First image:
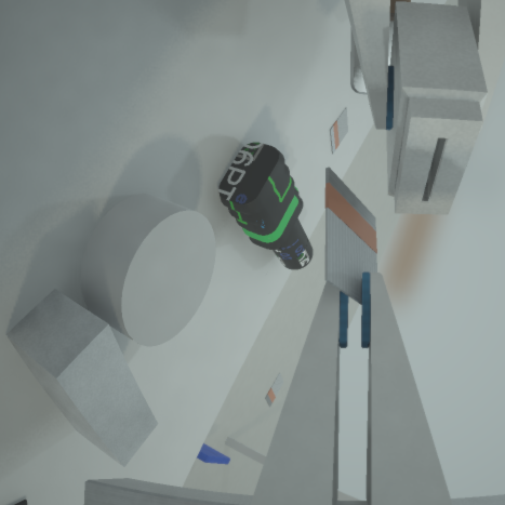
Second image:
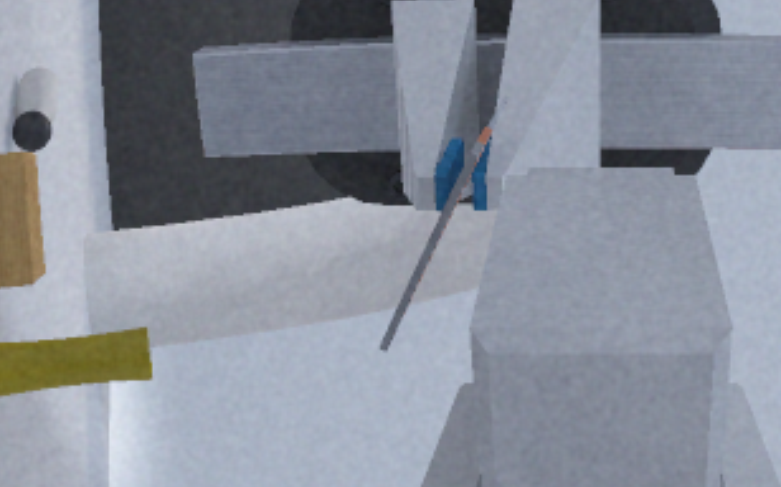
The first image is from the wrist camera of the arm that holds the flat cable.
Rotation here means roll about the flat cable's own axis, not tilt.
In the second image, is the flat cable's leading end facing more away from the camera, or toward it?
Toward
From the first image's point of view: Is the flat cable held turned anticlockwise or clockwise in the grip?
Anticlockwise
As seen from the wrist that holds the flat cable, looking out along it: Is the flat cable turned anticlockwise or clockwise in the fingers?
Anticlockwise
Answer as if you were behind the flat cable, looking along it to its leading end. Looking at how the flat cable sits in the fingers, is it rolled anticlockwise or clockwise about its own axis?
Anticlockwise
